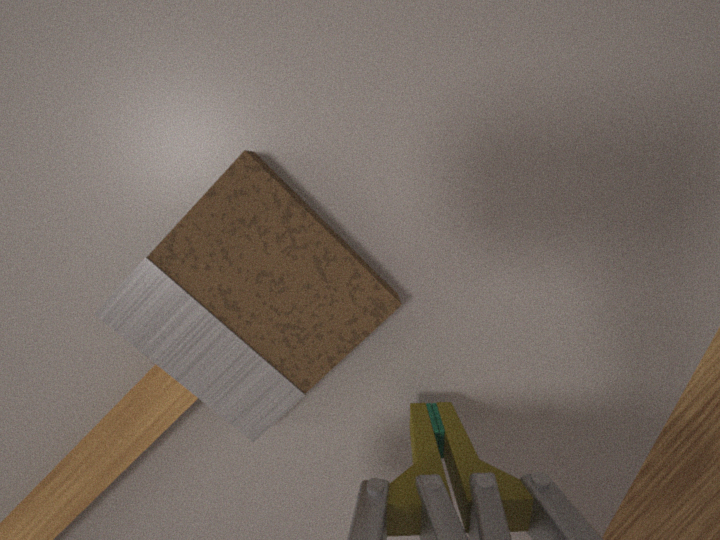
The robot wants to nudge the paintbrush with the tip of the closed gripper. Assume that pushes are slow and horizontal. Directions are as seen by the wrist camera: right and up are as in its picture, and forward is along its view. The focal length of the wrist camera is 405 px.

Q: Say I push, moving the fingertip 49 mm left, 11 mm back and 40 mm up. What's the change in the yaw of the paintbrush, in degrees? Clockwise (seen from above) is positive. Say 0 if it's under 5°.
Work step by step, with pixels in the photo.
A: The push goes from (430, 415) to (286, 307).
In the photo, it goes mostly left.
The center of mass is at (195, 360). Projected to the push's height, it's at (193, 364).
The push's line passes above the center of mass.
Pushing left, above the center of mass, turns it counterclockwise.
Answer: -15

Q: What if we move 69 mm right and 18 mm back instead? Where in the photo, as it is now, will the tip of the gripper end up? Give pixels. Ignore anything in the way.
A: (659, 436)

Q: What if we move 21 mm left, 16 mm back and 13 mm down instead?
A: (372, 476)
